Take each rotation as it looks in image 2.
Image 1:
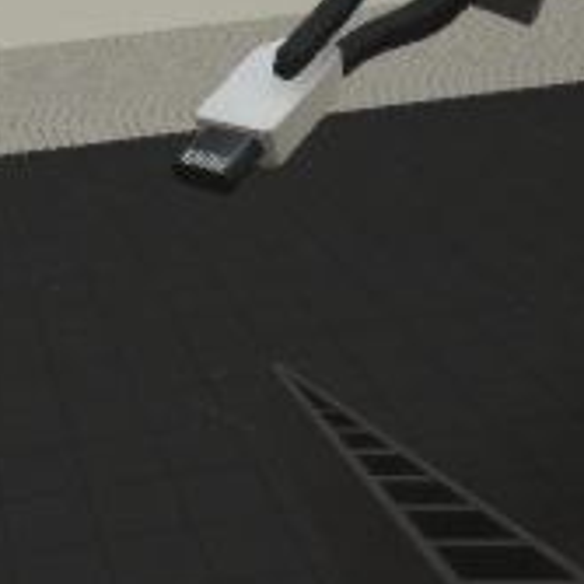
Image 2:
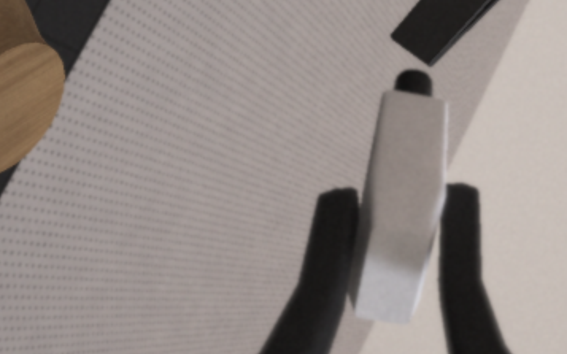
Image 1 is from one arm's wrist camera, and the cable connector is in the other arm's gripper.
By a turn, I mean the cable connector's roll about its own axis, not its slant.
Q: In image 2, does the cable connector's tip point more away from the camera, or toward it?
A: Away
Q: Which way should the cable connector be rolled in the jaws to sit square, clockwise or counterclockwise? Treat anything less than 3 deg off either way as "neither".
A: Counterclockwise
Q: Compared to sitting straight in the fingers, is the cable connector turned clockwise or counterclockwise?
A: Clockwise
